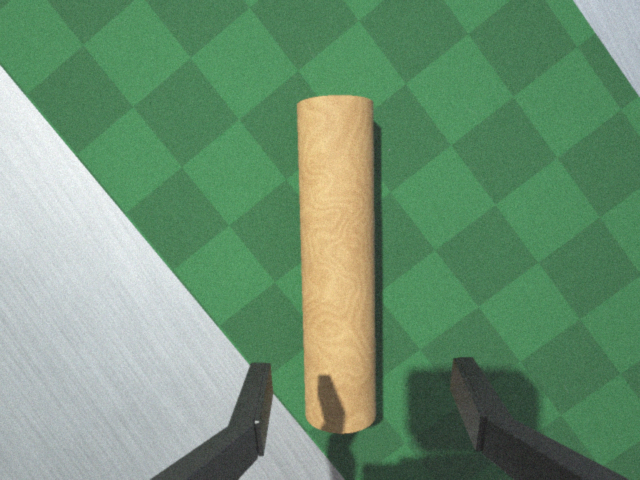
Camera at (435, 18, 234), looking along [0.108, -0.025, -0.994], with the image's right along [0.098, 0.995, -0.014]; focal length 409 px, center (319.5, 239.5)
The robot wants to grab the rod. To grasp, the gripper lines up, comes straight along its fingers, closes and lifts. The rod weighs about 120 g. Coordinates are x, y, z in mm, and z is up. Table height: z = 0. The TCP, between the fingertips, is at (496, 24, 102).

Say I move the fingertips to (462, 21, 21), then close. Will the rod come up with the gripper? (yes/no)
yes

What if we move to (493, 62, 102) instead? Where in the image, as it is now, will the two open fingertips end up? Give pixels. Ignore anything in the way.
(383, 358) and (564, 353)

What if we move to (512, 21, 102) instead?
(268, 423) and (445, 419)

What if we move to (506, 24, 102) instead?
(275, 403) and (452, 399)

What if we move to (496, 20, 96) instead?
(264, 370) and (435, 366)

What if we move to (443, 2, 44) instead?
(229, 217) and (358, 213)

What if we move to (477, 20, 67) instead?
(268, 298) and (412, 293)

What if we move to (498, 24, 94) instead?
(275, 370) and (444, 366)

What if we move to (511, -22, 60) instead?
(186, 375) and (321, 371)
